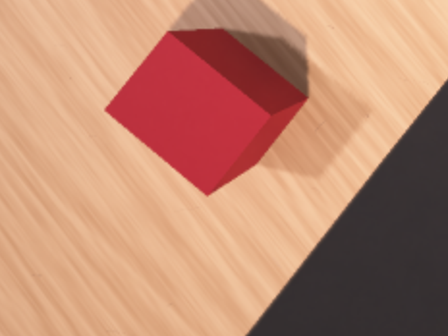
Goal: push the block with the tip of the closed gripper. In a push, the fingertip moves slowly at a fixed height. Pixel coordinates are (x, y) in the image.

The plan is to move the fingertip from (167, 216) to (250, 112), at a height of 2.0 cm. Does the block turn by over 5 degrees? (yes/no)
yes
